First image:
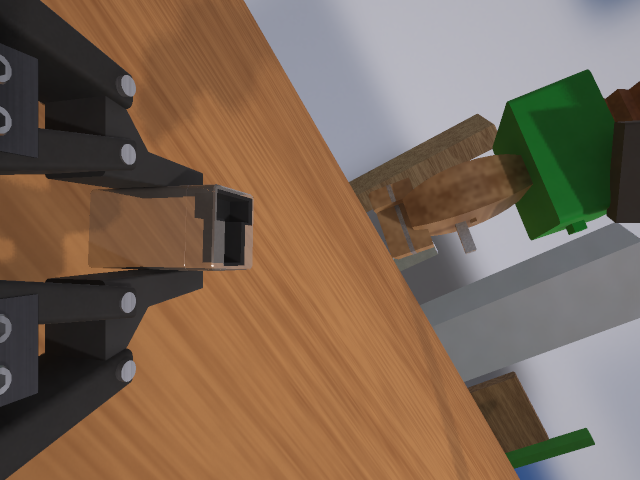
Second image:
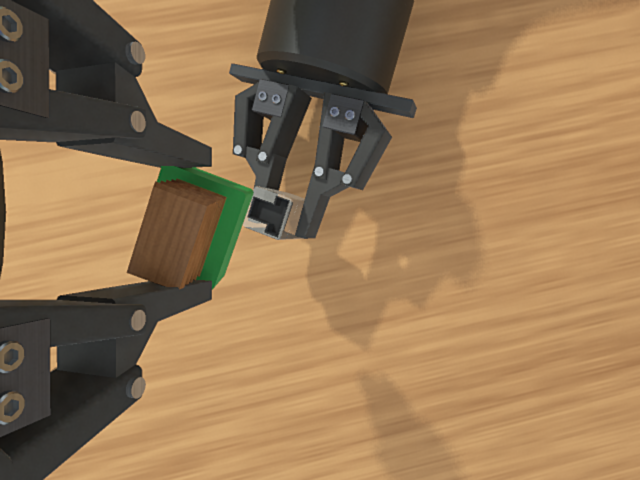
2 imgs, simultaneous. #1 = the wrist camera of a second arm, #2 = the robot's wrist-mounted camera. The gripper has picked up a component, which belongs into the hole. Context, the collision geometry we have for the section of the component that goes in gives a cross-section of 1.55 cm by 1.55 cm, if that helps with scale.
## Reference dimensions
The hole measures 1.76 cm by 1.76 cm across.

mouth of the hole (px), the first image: (235, 229)
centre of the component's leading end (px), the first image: (383, 229)
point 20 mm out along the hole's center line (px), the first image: (305, 229)
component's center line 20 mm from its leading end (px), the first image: (465, 199)
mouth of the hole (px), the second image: (266, 212)
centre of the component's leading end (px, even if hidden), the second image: (224, 210)
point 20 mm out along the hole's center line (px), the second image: (247, 211)
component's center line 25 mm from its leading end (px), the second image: (207, 218)
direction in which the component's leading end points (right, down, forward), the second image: [0.01, -0.18, 0.98]
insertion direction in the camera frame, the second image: [0.32, -0.01, 0.95]
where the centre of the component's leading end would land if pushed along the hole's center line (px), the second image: (266, 213)
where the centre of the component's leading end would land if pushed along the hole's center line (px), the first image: (236, 229)

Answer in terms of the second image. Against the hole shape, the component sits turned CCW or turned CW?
CW

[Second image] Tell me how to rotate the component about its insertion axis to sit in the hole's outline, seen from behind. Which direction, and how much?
Counterclockwise, 3 degrees

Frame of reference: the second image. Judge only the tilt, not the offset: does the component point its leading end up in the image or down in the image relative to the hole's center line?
up

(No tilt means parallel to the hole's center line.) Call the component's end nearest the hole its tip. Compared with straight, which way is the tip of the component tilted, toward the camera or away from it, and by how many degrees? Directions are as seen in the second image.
Away from the camera, 19°

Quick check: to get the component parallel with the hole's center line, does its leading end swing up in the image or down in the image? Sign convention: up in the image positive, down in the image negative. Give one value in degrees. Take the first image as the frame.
20

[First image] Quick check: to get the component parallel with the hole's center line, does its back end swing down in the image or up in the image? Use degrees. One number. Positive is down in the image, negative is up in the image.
20
